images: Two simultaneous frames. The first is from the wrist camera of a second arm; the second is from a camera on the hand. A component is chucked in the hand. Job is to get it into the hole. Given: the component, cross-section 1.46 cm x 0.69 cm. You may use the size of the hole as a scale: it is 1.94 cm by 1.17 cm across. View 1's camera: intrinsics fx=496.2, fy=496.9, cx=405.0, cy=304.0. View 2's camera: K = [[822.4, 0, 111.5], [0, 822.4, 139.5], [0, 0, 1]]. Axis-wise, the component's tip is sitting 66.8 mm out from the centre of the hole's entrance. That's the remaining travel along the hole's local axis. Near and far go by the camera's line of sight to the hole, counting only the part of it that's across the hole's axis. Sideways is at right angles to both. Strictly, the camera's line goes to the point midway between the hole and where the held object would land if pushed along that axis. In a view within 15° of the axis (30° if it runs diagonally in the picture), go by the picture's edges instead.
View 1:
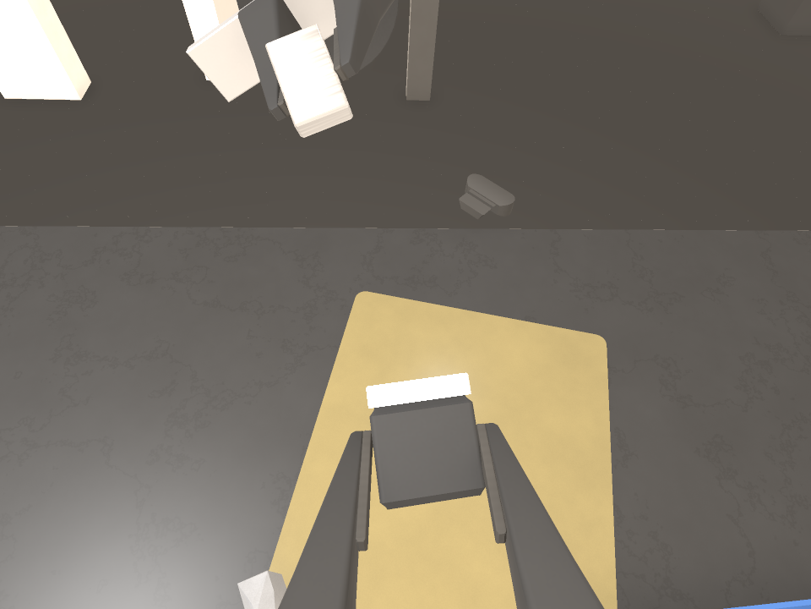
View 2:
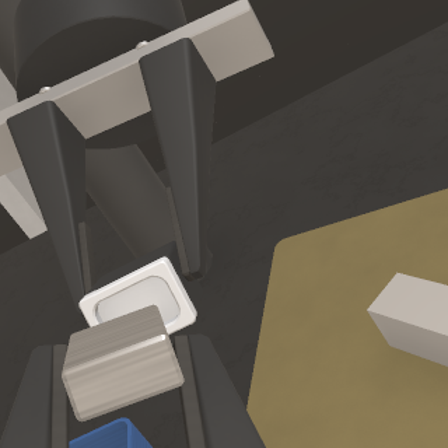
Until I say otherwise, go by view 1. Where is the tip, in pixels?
(325, 122)
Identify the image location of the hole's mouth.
(415, 380)
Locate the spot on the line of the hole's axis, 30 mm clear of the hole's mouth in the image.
(398, 265)
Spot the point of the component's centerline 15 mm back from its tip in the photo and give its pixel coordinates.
(306, 72)
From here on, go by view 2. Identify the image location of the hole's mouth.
(136, 312)
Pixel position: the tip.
(120, 339)
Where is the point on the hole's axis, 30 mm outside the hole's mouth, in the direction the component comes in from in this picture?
(112, 352)
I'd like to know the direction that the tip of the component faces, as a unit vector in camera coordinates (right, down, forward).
[0.00, 0.04, 1.00]
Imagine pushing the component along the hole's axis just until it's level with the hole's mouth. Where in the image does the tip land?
(170, 252)
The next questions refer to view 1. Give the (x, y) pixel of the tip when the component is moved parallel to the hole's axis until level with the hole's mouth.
(356, 387)
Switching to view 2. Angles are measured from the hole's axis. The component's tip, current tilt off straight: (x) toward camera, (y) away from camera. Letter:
y
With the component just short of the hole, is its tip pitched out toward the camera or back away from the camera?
Back away from the camera
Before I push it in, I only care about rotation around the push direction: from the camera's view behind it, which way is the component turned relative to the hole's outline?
Clockwise
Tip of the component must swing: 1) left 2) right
2
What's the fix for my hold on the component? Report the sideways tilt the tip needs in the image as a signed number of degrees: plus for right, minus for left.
7°
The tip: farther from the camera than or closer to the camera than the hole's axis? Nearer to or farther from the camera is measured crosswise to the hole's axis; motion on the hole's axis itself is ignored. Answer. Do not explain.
Closer
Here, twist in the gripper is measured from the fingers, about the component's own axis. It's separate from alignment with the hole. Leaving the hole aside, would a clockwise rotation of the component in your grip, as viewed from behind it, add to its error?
No
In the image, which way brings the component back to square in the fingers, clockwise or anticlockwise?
clockwise
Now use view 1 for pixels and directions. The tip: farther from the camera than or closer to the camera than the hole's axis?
Closer
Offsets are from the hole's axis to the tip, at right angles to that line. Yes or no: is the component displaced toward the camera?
Yes
